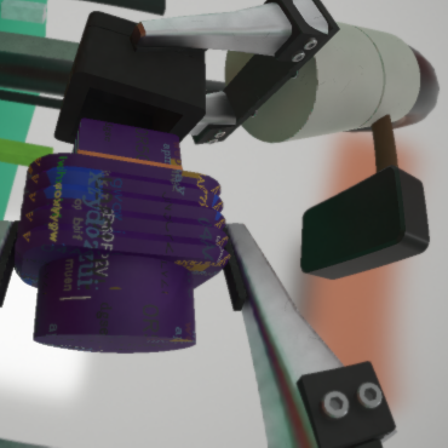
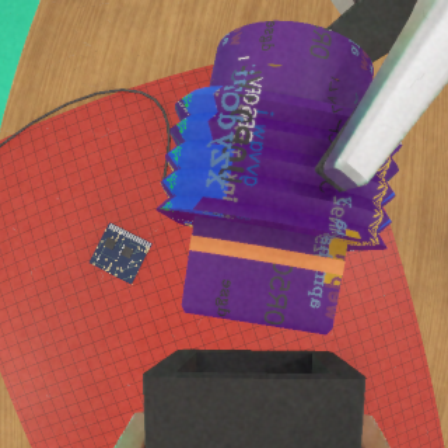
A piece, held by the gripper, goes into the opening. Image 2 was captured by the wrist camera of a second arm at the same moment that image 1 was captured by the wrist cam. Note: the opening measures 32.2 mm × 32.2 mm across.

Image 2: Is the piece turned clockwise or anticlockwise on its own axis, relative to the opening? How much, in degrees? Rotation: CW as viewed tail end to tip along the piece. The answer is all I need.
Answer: anticlockwise, 3°
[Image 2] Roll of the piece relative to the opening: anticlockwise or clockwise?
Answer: anticlockwise
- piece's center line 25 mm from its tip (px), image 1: (117, 219)
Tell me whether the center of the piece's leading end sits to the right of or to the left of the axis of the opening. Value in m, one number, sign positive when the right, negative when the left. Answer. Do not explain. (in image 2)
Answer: -0.0003
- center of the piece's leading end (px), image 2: (253, 314)
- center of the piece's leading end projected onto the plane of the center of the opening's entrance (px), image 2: (253, 361)
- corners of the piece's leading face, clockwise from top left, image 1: (83, 117), (175, 134), (146, 181), (68, 170)
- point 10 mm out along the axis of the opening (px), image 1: (119, 150)
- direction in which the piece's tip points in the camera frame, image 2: [-0.16, 0.97, 0.17]
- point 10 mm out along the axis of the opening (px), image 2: (254, 319)
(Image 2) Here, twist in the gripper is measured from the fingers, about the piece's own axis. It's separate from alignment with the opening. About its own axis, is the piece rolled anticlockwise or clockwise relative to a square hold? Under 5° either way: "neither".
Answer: clockwise
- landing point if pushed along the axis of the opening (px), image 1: (122, 126)
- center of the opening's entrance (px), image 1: (123, 125)
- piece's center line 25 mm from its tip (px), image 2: (270, 210)
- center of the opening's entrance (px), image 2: (254, 361)
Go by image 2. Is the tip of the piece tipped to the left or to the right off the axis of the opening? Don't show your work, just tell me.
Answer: left
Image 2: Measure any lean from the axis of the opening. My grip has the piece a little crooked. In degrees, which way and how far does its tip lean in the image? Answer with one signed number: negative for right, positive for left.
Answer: 9°
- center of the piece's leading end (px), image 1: (118, 153)
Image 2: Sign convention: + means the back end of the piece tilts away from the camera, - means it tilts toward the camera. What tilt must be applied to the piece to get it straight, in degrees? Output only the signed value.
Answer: +5
